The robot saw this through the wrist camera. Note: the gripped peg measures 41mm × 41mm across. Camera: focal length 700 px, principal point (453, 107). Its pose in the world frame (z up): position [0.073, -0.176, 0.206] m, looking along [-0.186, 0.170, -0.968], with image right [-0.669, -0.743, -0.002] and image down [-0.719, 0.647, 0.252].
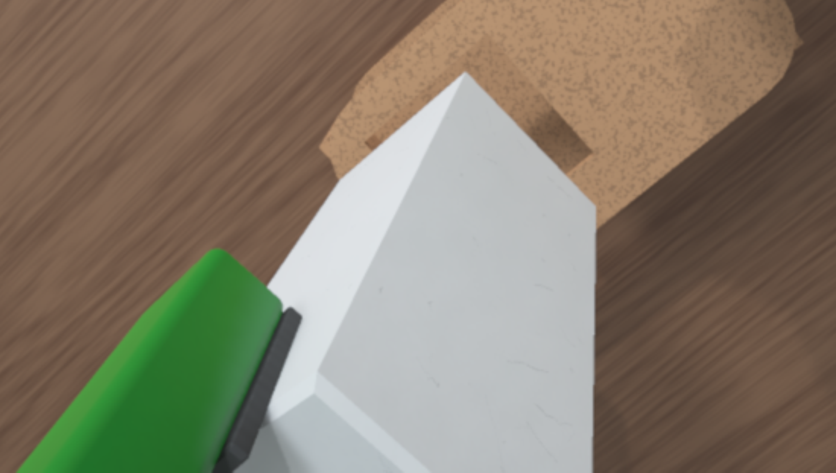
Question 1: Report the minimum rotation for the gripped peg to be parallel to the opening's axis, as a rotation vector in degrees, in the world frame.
[14, 0, 0]

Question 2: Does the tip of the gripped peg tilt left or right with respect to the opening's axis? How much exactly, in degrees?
right, 12°

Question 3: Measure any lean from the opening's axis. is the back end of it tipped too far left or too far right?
left

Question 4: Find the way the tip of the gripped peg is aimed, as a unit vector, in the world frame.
[-0.01, -0.25, -0.97]

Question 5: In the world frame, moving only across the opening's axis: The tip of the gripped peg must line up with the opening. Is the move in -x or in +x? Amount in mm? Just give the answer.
-x, 0.1 mm

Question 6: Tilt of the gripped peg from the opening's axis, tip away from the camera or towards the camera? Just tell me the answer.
towards

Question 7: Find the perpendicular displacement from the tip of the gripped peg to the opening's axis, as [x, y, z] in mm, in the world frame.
[-0.1, -5.2, 0.0]

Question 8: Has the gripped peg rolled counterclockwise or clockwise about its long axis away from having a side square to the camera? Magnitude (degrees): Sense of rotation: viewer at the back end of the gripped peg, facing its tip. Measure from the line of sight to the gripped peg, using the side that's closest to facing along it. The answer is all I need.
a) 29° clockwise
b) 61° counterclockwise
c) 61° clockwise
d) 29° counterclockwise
a

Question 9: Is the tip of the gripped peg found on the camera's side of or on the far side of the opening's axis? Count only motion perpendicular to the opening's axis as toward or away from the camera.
far side

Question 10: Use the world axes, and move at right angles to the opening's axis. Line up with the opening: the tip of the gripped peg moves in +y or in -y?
-y

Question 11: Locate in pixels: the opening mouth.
(479, 148)

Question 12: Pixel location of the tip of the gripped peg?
(465, 190)

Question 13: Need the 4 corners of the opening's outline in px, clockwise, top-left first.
(363, 142), (487, 33), (595, 154), (472, 254)

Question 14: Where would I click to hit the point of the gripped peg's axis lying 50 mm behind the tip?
(410, 346)

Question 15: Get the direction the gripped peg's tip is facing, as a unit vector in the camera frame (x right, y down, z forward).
[0.19, -0.40, 0.90]

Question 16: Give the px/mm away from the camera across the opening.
3.8

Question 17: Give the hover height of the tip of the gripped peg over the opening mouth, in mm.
20.1 mm

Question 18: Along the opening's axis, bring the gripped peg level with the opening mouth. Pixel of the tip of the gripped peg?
(463, 161)

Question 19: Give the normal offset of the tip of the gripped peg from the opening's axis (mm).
5.2 mm
